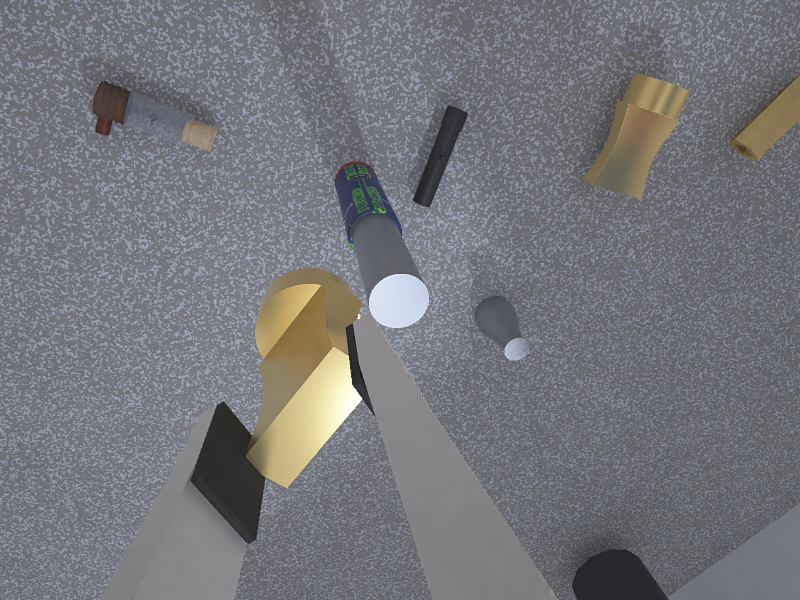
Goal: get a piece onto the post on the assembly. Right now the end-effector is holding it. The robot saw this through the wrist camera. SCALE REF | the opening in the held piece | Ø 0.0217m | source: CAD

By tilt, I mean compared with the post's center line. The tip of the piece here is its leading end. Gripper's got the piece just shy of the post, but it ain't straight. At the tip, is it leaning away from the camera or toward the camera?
Away
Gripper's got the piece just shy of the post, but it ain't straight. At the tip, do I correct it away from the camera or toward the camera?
Toward
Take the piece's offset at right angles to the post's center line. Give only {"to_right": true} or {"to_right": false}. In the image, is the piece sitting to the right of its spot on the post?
{"to_right": false}
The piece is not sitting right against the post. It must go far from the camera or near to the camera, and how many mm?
Far from the camera, by 5 mm.
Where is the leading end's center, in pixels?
(309, 314)
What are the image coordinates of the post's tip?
(399, 301)
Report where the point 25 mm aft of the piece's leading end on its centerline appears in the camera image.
(309, 348)
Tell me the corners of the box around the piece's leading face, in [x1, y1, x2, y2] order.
[259, 267, 358, 358]
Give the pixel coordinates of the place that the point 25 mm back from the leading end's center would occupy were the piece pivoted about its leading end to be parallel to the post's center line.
(311, 356)
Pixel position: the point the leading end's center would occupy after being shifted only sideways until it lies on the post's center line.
(402, 310)
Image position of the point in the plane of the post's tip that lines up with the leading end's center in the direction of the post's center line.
(309, 305)
